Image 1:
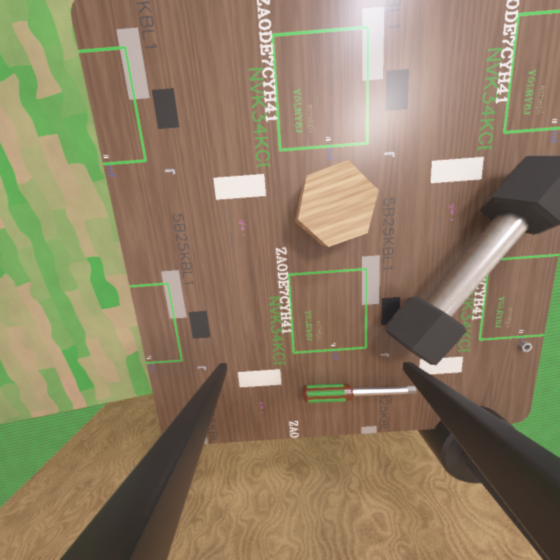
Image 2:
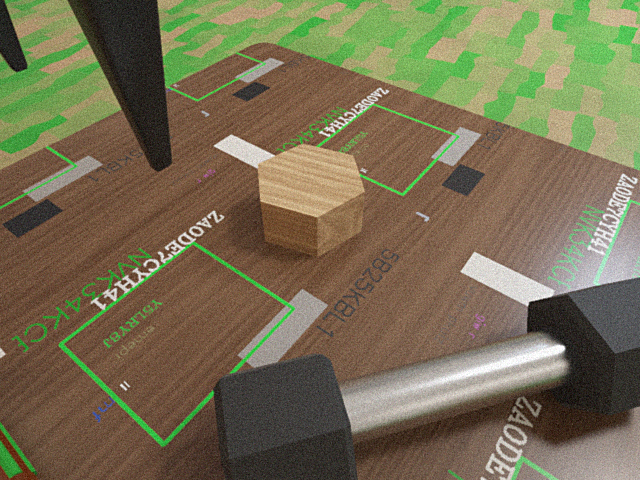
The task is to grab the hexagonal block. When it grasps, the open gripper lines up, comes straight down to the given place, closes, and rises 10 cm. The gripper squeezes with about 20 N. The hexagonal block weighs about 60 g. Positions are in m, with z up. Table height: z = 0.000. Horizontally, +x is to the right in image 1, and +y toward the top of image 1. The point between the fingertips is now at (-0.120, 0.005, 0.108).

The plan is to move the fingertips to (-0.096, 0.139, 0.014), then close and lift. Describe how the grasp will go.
A finger catches its edge, and pushes it aside.

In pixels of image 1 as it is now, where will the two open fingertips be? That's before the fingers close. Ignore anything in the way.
(273, 163) and (388, 163)

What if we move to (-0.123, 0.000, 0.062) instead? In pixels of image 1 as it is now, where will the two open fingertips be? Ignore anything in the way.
(238, 337) and (366, 337)

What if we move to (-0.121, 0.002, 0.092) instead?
(233, 356) and (388, 356)
